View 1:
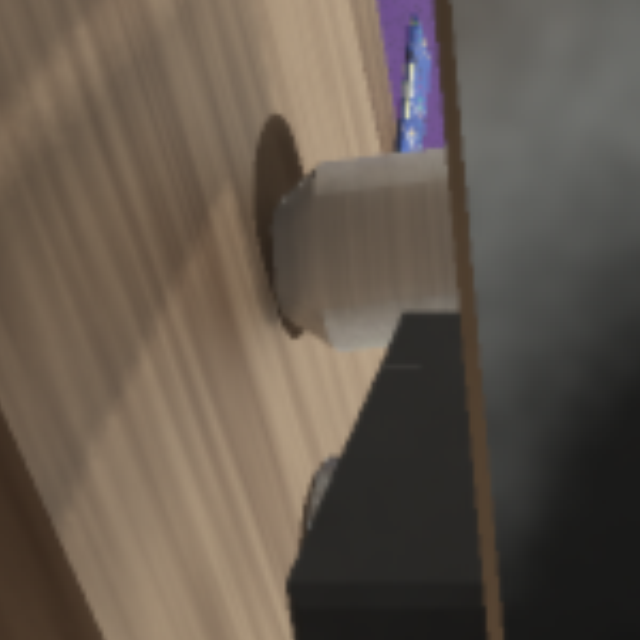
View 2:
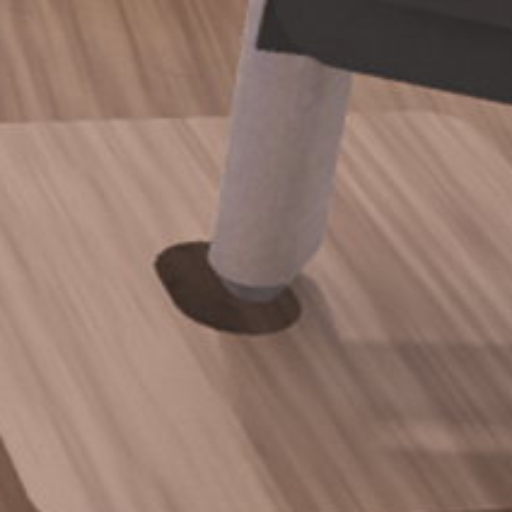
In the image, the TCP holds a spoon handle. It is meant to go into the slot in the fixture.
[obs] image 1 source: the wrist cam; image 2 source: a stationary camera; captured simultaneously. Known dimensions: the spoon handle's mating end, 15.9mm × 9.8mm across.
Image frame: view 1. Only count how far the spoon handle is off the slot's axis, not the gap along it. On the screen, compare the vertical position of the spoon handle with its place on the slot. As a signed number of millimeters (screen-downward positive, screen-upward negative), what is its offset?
+2.9 mm
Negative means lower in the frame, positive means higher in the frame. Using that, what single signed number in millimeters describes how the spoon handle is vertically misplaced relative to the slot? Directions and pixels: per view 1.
-2.9 mm
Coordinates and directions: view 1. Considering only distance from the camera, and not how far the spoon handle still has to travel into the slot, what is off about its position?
It is too close to the camera
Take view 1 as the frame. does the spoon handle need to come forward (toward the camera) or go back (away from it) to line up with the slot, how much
back, 2.8 mm
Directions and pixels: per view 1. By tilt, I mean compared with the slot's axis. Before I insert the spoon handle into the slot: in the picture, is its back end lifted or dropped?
Lifted
